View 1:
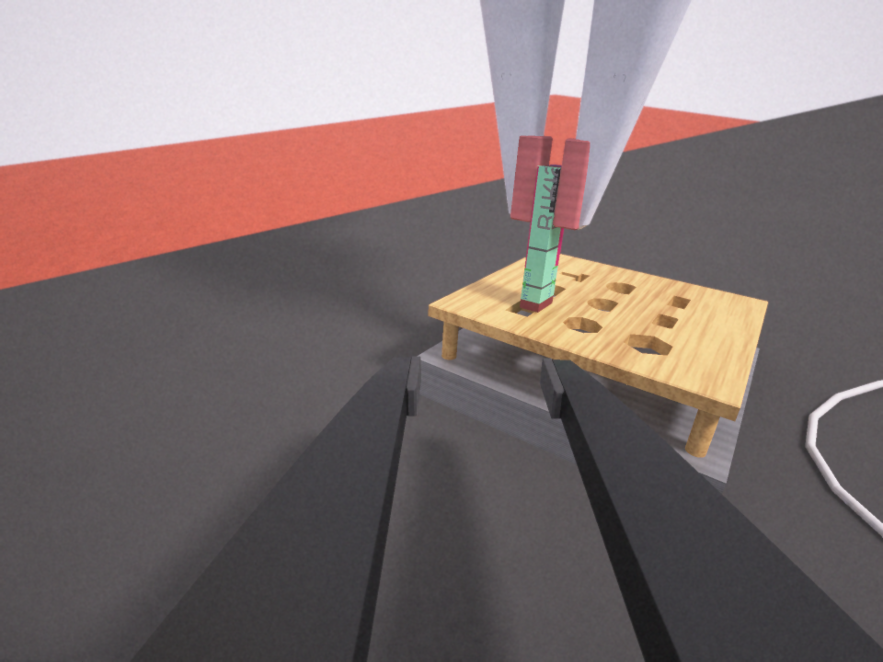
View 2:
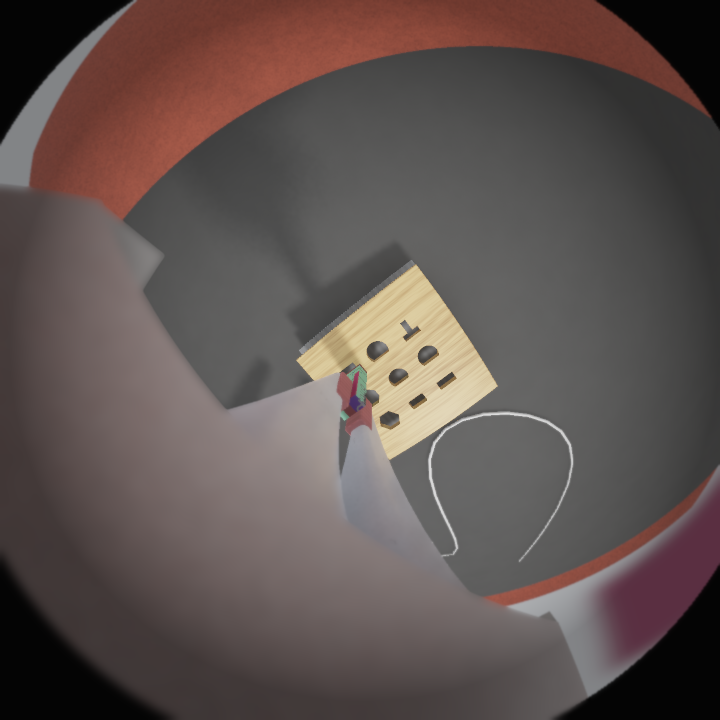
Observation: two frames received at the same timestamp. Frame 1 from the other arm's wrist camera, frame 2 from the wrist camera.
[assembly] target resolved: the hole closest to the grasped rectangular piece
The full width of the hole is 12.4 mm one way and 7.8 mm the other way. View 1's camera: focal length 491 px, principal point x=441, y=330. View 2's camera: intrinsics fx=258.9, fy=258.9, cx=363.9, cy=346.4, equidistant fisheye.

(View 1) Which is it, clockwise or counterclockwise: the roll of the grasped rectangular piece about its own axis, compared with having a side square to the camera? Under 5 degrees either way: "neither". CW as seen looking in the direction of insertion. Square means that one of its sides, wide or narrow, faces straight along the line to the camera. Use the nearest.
clockwise
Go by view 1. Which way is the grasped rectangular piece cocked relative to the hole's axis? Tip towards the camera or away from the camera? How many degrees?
towards, 2 degrees
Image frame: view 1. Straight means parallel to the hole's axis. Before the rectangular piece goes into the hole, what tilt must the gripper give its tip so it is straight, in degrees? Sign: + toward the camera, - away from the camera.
-2°
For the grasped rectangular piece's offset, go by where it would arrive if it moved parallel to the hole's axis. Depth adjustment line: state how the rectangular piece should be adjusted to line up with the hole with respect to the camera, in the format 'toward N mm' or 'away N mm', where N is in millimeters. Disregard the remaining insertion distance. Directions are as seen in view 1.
toward 2.2 mm
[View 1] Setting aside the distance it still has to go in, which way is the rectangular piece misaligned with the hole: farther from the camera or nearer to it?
Farther
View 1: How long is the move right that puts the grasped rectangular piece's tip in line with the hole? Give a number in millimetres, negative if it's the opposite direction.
-3.4
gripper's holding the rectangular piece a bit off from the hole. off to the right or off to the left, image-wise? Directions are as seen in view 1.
to the right
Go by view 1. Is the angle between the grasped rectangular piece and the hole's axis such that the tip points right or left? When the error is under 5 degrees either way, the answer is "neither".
neither
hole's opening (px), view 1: x=524, y=307
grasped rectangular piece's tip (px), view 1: x=536, y=305
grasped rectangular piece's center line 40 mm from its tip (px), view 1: x=554, y=175
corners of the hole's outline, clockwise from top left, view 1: x=504, y=310, x=522, y=298, x=544, y=305, x=527, y=317
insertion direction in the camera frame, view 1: [-0.05, 0.90, 0.44]
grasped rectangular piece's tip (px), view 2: x=355, y=373
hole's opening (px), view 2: x=348, y=373
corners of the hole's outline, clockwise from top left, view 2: x=335, y=375, x=352, y=362, x=361, y=372, x=344, y=385
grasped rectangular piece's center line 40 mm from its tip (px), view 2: x=350, y=405
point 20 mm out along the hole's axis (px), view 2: x=344, y=388
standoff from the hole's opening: 0.4 mm
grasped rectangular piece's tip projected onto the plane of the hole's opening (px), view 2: x=355, y=373
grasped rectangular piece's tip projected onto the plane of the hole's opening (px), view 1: x=536, y=306
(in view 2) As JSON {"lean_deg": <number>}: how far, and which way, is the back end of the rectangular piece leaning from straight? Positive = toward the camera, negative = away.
{"lean_deg": 2}
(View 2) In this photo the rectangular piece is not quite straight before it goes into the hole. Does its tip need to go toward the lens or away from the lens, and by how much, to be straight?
Toward the lens, 2°
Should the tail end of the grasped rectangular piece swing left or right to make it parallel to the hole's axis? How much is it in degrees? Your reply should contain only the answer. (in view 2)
0 degrees
